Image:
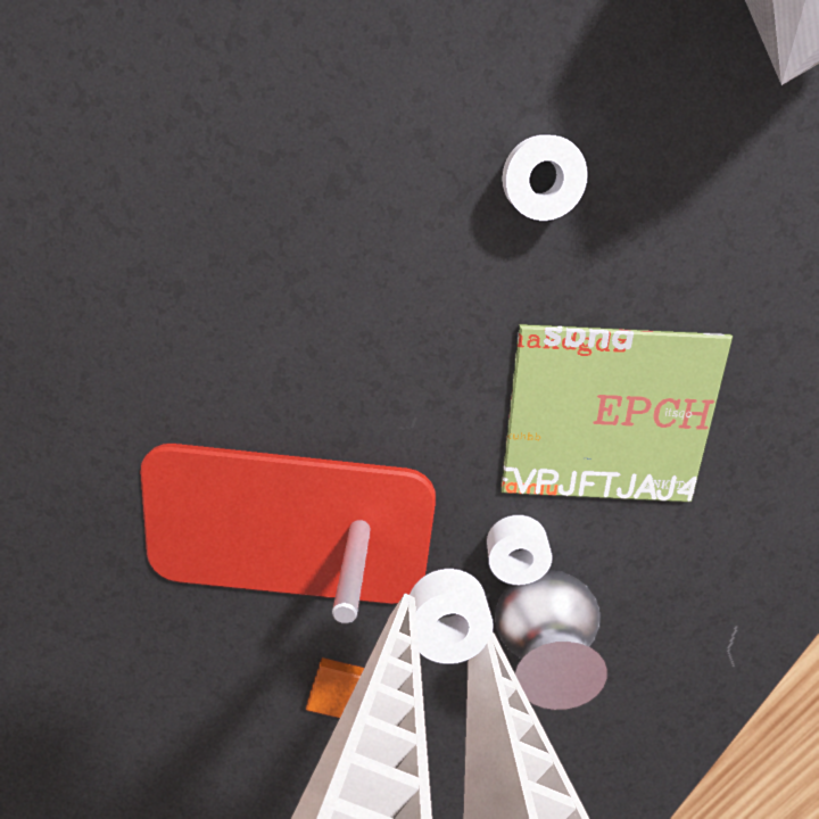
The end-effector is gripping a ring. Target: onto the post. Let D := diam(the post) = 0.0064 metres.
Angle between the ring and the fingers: 8°
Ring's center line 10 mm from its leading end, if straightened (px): (447, 632)

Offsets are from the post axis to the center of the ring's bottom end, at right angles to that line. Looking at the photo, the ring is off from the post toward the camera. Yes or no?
Yes
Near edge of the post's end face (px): (344, 606)
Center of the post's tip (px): (344, 614)

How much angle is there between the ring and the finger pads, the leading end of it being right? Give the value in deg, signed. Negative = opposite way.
-2
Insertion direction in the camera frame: [0.02, -0.39, 0.92]

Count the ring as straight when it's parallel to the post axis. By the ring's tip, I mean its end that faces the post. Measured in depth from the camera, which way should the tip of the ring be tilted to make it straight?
Toward the camera

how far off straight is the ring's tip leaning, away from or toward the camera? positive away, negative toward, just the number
+7°
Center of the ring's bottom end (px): (446, 602)
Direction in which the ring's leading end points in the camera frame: [-0.07, -0.29, 0.95]
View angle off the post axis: 43°
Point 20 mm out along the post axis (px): (333, 676)

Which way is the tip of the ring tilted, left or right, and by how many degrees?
Left, 5 degrees

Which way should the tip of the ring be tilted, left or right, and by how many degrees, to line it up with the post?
Right, 5 degrees
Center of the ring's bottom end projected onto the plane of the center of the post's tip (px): (446, 591)
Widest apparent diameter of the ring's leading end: 77 px
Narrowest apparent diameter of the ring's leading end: 66 px
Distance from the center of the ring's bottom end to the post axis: 27.3 mm
